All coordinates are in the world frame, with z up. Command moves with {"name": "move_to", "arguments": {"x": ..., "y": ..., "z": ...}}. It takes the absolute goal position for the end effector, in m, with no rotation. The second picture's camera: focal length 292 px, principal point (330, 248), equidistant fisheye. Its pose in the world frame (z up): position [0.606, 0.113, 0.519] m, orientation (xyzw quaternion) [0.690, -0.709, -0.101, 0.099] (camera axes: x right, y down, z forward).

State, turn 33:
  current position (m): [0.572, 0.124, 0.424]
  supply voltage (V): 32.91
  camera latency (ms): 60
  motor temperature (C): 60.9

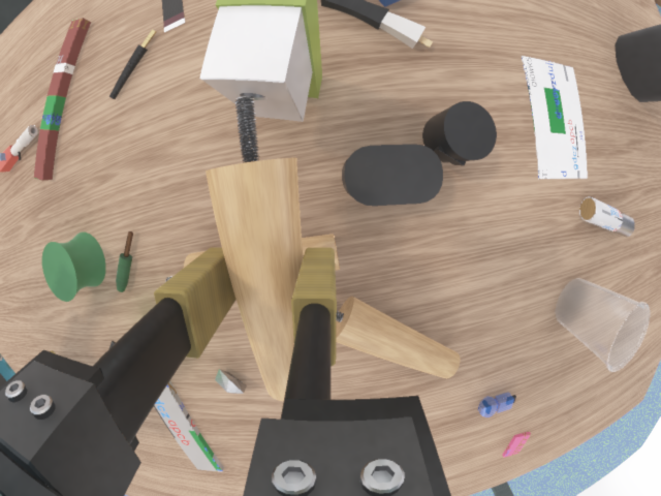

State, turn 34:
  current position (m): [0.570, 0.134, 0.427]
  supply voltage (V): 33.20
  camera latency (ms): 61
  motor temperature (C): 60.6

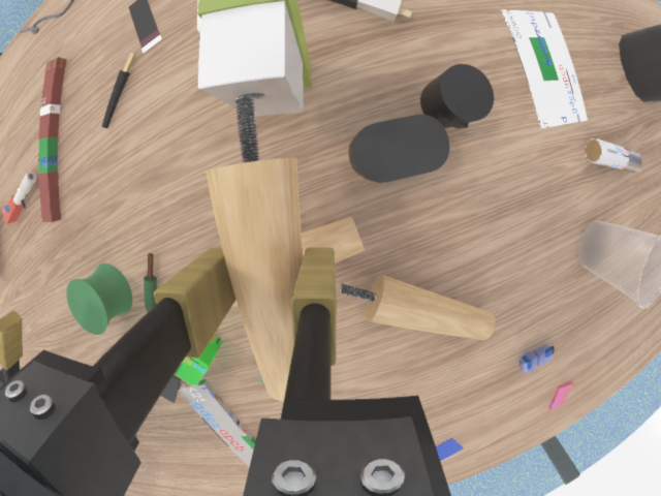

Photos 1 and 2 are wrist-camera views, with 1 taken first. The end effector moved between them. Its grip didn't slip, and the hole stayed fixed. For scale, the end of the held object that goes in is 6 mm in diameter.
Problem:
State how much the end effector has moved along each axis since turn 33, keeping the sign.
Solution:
[-0.002, 0.010, 0.003]

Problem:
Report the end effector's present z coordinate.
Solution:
0.427 m

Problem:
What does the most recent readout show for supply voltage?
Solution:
33.20 V
